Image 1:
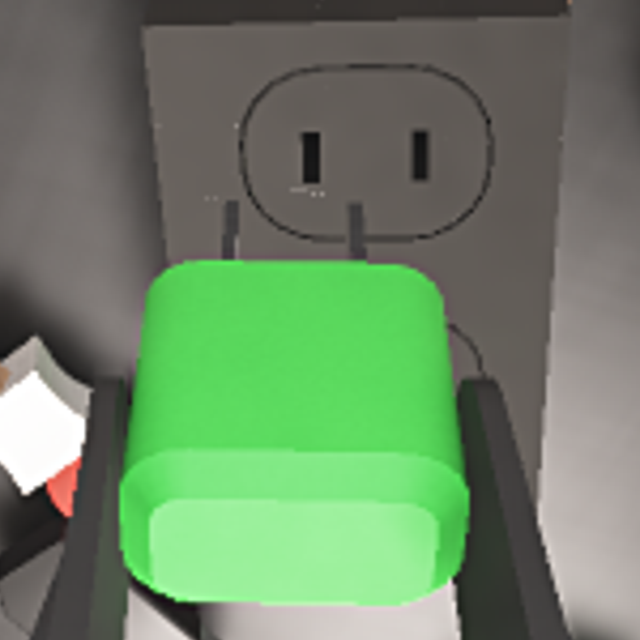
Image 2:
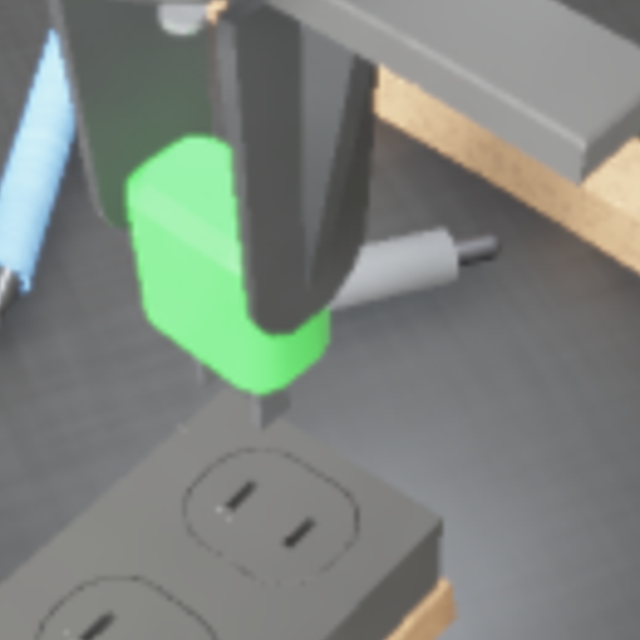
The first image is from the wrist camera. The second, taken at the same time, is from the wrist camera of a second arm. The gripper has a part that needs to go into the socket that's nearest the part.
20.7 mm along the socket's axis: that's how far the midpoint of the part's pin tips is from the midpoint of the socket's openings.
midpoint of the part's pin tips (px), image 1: (293,224)
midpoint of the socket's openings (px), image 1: (365,156)
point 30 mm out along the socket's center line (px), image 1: (361,302)
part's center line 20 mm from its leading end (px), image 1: (293,346)
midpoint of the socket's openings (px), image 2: (270,513)
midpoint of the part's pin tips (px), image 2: (244,396)
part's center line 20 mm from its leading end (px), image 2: (235,313)
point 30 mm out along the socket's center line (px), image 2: (259,390)
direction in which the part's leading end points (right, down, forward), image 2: [0.16, 0.59, 0.79]
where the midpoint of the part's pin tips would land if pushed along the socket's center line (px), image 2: (252,480)
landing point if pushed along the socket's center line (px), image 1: (303,130)
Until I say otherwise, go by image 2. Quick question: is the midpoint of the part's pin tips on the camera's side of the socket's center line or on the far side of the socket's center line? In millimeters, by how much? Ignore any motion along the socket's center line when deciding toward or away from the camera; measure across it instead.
8 mm to the far side
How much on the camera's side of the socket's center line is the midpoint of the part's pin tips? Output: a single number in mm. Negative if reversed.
-8
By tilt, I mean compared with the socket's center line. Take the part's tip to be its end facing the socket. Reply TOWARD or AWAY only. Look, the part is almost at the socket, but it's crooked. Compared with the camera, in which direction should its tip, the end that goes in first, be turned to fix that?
TOWARD
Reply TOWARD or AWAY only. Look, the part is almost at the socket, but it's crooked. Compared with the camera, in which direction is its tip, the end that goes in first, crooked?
AWAY
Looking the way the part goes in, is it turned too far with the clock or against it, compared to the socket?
With it
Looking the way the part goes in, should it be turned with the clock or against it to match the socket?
Against it
